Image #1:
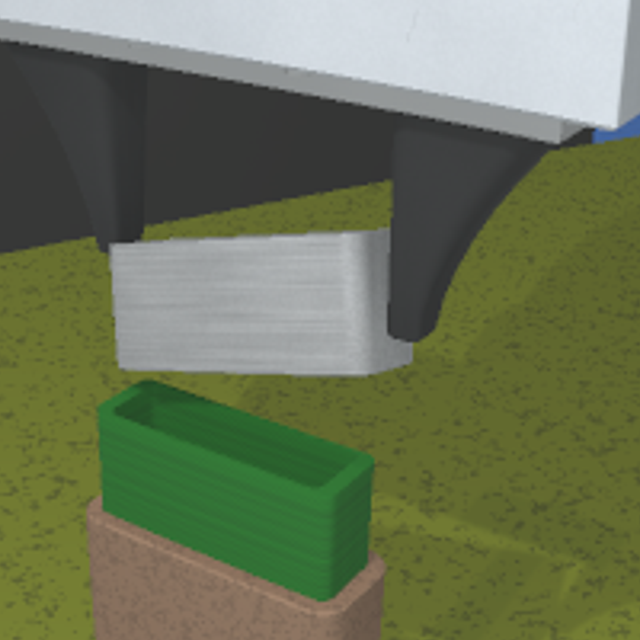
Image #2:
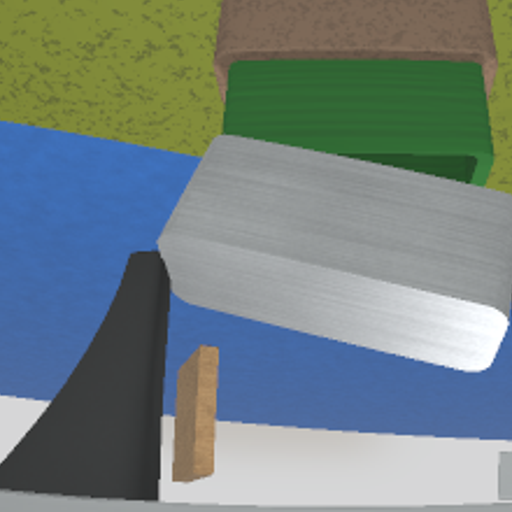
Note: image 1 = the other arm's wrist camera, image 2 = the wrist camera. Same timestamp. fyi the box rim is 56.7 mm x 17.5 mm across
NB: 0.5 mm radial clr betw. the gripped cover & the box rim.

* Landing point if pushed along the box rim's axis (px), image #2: (360, 150)
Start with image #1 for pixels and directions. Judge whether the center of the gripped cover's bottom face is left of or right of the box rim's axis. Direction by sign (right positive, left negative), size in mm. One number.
+5.6
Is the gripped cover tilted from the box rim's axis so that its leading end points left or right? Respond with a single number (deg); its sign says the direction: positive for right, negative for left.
+4
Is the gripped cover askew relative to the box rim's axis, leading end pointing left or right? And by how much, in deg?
Right, 4 deg
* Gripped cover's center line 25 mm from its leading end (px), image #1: (251, 238)
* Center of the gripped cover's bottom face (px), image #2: (361, 199)
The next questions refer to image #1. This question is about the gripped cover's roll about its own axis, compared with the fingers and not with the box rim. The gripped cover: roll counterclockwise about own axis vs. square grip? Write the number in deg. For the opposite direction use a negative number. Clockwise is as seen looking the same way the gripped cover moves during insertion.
-2
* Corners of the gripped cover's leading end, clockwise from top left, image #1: (109, 369), (173, 356), (421, 360), (365, 377)
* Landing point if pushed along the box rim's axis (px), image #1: (259, 415)
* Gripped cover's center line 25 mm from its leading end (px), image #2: (326, 303)
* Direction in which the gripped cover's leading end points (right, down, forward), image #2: [0.25, -0.80, 0.55]
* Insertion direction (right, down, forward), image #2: [0.00, -0.94, 0.35]
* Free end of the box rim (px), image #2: (356, 173)
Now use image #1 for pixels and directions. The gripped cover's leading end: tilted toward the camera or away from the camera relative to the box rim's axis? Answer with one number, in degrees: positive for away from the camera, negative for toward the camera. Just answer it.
-20
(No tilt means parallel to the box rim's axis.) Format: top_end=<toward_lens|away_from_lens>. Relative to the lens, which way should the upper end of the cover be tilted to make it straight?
top_end=toward_lens
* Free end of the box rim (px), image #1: (230, 433)
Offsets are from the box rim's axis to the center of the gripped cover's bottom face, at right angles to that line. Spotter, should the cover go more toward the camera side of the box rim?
Yes
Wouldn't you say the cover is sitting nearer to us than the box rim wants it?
No
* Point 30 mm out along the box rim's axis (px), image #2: (358, 307)
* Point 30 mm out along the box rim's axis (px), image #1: (231, 292)
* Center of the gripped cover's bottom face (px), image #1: (260, 365)
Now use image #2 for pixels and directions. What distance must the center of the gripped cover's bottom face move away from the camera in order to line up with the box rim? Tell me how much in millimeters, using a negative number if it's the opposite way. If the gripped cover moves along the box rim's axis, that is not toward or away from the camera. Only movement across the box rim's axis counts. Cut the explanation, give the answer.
+9.0
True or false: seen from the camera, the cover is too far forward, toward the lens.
True
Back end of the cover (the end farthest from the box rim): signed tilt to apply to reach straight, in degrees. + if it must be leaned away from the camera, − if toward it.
15°
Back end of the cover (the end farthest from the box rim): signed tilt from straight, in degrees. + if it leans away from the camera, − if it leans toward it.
-15°
